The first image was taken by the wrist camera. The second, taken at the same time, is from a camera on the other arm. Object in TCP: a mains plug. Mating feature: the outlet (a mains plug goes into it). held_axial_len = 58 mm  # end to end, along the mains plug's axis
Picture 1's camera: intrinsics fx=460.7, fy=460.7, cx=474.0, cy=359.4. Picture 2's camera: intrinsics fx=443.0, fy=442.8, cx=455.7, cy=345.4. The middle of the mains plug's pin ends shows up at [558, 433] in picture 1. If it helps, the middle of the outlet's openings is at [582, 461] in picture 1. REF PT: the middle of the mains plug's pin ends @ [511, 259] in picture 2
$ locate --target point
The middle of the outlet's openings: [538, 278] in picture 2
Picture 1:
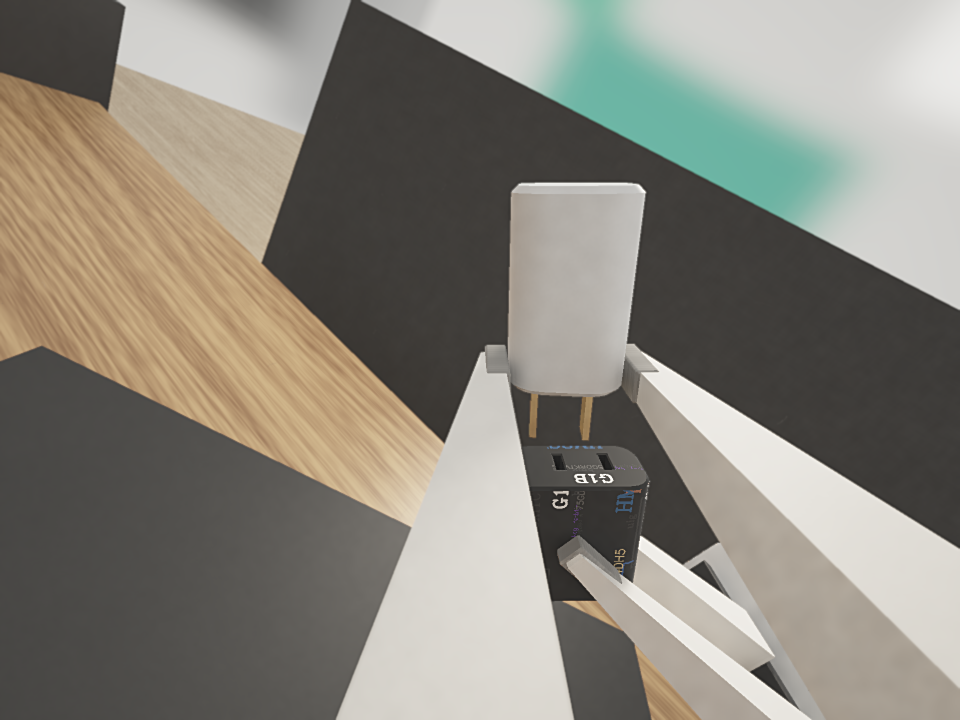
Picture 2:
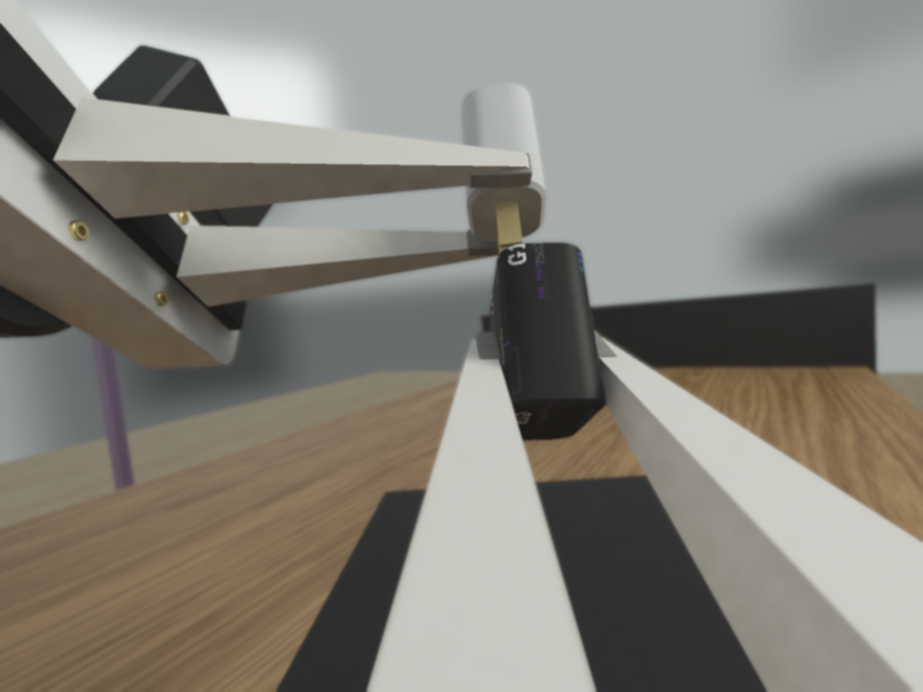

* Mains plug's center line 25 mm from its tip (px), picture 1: [564, 339]
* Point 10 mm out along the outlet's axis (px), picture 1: [585, 429]
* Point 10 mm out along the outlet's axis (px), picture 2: [535, 246]
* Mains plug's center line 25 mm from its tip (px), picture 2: [504, 192]
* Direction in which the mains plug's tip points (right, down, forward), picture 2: [0.04, 0.91, -0.41]
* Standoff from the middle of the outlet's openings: 11.9 mm
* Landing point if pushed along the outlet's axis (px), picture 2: [514, 294]
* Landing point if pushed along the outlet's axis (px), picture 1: [555, 473]

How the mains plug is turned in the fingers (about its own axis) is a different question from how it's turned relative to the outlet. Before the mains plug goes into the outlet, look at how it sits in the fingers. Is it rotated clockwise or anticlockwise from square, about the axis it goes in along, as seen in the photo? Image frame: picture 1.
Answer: It's rotated clockwise from square.

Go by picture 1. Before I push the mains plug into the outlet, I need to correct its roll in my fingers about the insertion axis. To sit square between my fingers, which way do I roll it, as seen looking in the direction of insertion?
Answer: Counterclockwise

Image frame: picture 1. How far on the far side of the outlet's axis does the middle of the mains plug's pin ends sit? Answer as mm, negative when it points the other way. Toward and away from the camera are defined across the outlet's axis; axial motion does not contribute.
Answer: -7.2

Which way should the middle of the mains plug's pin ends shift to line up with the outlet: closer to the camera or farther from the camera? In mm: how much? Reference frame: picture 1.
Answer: 7.2 mm farther

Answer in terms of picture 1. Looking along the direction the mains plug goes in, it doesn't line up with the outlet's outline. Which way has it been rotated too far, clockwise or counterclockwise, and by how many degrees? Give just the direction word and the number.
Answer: clockwise 7

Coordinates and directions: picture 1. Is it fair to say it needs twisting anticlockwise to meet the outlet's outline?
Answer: Yes

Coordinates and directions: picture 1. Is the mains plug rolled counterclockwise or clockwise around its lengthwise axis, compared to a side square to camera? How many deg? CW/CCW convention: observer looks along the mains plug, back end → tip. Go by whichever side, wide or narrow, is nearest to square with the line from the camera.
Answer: 5° counterclockwise

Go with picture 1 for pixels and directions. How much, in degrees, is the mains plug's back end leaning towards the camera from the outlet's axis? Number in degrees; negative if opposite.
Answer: 1

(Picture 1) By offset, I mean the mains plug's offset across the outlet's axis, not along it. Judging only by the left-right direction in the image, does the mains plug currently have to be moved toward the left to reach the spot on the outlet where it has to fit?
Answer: No
